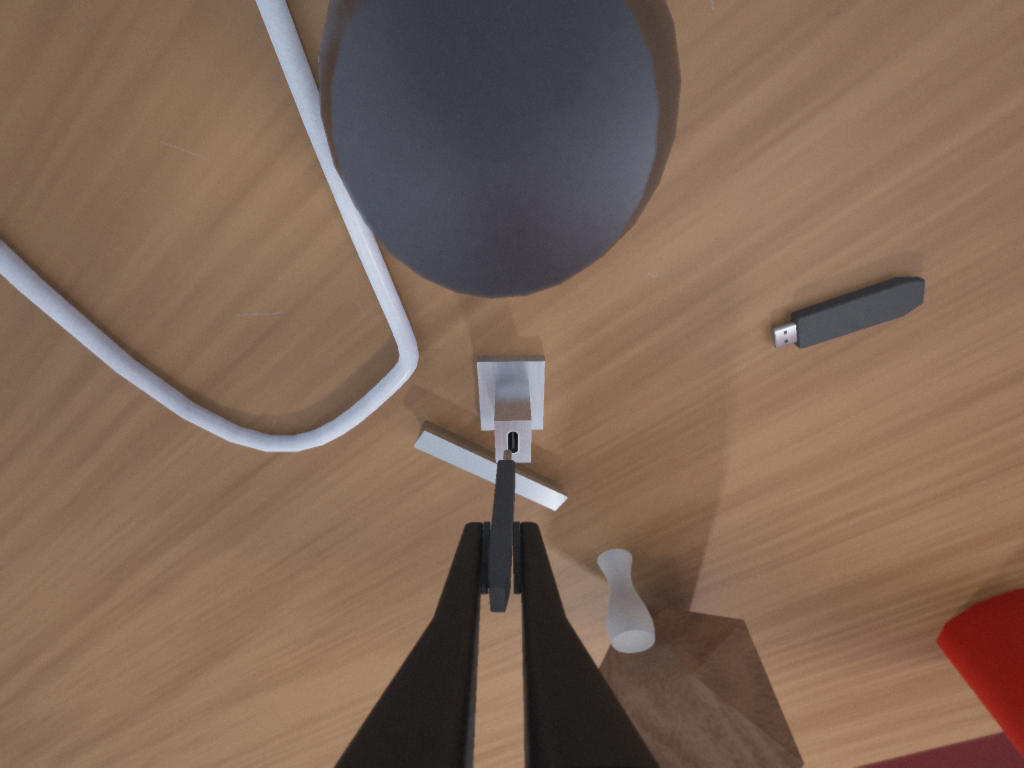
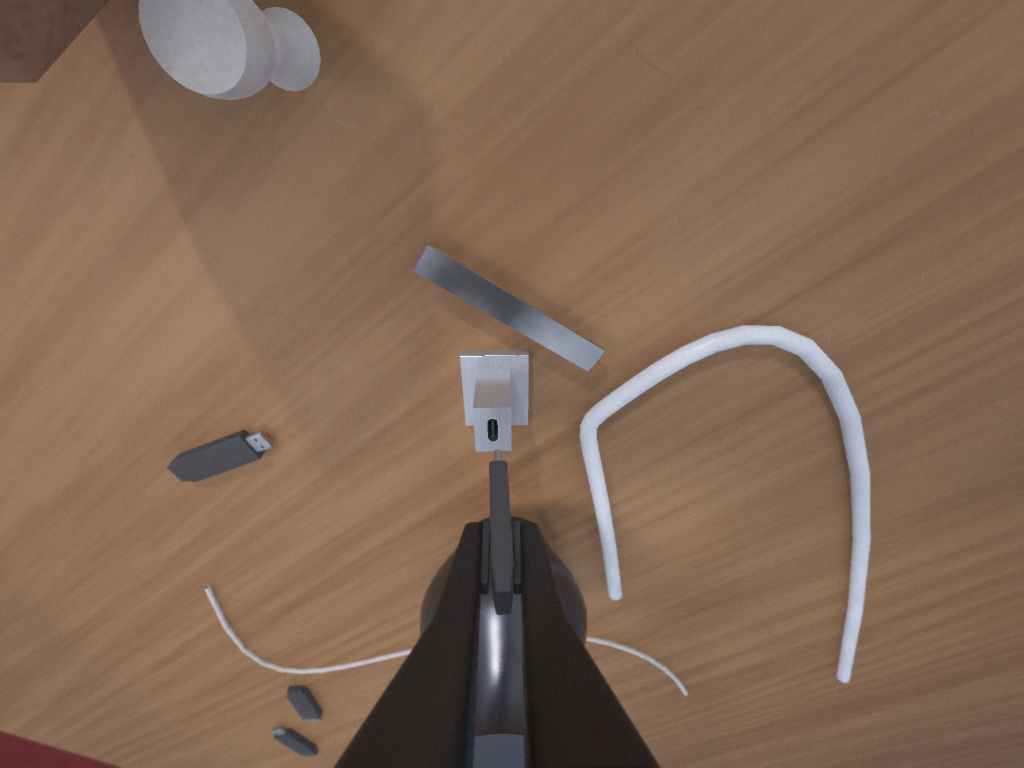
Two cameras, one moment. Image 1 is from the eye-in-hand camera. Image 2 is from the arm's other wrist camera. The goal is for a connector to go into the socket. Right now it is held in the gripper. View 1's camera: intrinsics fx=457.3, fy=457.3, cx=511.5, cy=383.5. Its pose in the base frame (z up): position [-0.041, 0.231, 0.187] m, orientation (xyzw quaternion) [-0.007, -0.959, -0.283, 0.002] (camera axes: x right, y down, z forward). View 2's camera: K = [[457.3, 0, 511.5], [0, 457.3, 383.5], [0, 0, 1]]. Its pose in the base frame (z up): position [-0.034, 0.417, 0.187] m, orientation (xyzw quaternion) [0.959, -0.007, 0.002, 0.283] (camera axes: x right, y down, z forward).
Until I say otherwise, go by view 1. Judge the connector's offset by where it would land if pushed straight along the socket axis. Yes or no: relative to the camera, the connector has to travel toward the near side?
No
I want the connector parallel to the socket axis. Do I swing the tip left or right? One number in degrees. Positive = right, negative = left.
-3
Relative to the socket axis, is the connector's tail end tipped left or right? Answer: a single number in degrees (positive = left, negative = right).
3
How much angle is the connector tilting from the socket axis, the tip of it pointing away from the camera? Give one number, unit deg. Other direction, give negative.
1
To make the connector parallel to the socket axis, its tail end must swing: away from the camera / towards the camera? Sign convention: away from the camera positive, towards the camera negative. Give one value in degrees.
1
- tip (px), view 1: [507, 459]
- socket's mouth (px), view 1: [513, 442]
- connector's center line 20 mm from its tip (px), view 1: [504, 510]
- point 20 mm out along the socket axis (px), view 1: [513, 487]
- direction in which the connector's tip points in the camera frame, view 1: [0.04, -0.53, 0.85]
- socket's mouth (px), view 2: [492, 430]
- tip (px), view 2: [497, 459]
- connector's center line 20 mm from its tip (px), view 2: [499, 511]
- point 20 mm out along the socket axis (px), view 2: [490, 475]
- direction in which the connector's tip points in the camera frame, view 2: [-0.05, -0.55, 0.83]
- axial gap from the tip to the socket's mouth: 11 mm
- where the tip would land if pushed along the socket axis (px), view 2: [498, 436]
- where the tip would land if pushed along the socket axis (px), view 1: [507, 436]
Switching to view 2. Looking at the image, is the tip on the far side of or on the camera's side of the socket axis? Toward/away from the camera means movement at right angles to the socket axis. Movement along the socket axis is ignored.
far side
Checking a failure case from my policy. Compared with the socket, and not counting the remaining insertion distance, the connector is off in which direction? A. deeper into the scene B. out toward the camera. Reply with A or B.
A
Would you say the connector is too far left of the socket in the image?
No
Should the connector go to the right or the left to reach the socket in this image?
The left
